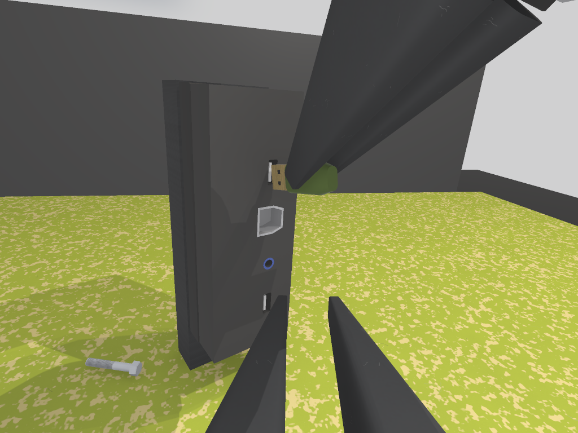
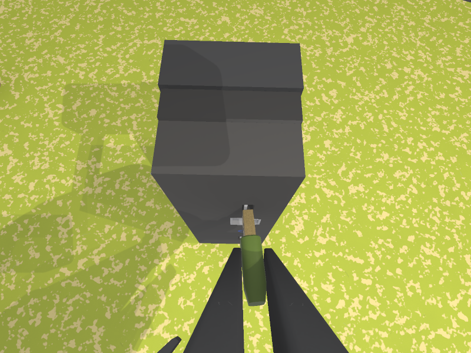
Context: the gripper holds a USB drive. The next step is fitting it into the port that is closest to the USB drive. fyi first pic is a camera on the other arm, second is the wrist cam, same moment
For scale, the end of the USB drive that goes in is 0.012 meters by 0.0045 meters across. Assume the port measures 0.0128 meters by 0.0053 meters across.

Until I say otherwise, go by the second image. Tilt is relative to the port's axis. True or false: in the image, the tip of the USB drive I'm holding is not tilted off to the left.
False
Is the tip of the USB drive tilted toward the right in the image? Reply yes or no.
no
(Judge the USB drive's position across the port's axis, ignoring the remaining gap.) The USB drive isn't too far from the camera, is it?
Yes, it is.
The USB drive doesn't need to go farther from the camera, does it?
No, it doesn't.
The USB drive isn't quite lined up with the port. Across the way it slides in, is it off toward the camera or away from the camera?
away
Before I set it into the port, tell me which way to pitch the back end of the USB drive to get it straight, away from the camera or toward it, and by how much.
Away from the camera by 10°
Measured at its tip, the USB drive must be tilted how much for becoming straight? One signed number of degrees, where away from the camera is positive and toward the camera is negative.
-10°
